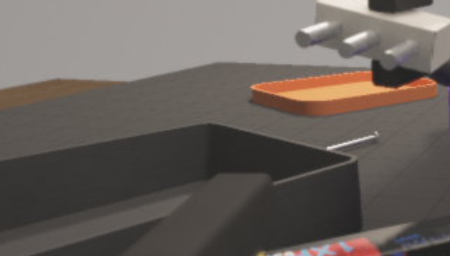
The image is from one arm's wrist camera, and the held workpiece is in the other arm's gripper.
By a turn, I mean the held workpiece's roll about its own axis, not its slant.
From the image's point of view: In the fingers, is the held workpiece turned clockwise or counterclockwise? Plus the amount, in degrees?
10 degrees clockwise
